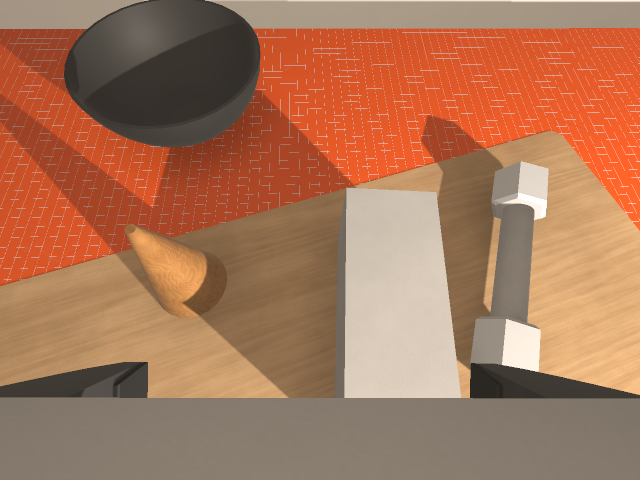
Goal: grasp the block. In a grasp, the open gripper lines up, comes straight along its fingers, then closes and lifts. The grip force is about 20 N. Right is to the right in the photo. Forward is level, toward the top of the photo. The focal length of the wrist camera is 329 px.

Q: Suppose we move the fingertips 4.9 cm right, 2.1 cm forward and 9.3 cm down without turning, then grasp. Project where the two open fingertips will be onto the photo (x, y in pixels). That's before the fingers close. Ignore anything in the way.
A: [307, 346] and [474, 346]

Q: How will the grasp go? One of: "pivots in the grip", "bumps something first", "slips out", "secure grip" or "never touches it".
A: secure grip

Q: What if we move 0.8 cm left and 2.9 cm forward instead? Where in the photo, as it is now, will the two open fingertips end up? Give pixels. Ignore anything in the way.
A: [142, 292] and [432, 295]

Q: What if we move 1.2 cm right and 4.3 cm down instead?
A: [220, 383] and [453, 383]

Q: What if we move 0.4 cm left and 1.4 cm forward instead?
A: [145, 336] and [450, 338]

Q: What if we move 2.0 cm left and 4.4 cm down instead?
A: [147, 383] and [380, 383]
